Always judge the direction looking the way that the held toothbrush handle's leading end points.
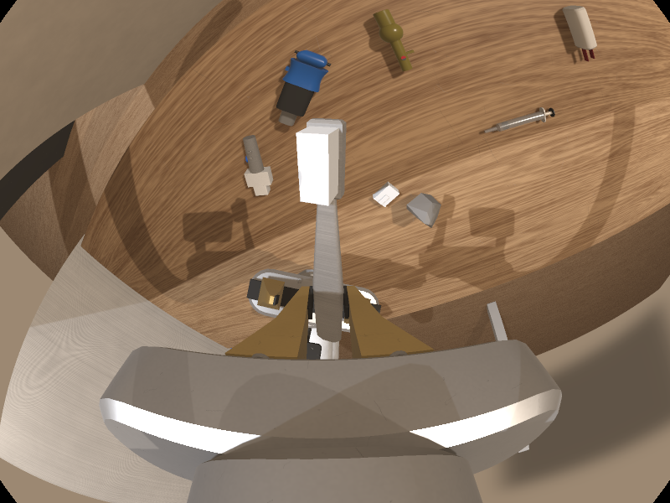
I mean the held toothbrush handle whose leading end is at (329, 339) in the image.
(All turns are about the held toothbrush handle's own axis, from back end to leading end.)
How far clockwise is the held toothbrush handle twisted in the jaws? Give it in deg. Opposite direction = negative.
+20
